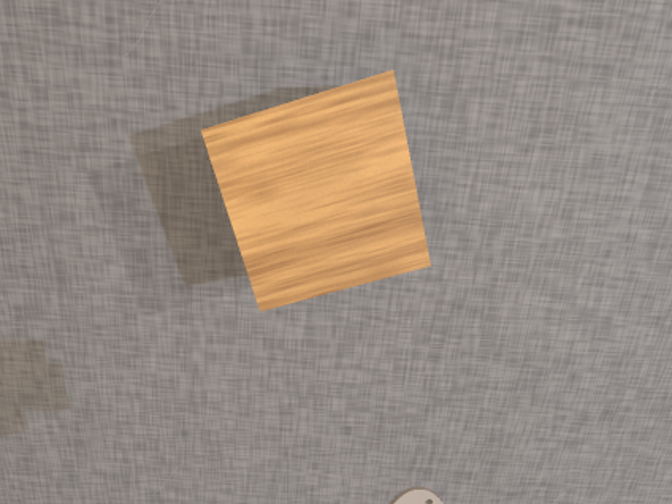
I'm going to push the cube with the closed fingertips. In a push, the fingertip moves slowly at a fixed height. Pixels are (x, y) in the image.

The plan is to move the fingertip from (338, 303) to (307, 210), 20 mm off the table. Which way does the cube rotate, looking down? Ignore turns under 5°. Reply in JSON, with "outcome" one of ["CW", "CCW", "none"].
{"outcome": "CW"}
